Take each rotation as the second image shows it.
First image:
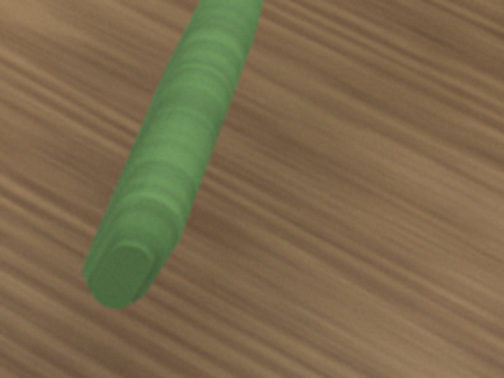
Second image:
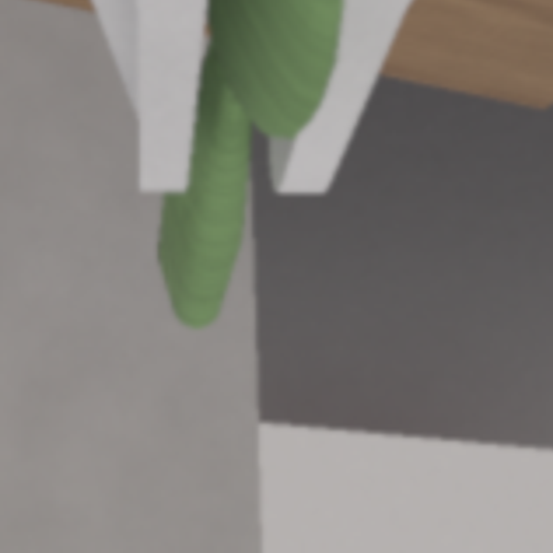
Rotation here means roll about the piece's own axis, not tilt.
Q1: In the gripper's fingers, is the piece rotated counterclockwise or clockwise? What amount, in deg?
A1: Counterclockwise, 16°
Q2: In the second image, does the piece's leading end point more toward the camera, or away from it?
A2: Away
